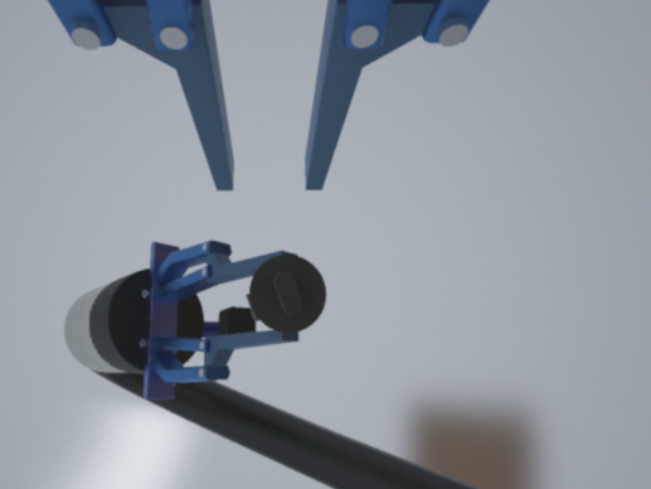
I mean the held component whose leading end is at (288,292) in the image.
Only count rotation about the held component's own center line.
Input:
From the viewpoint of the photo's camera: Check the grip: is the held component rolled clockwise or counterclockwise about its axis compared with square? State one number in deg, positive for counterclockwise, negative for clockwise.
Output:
20
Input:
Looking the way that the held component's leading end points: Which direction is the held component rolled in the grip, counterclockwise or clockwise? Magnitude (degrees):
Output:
20 deg clockwise
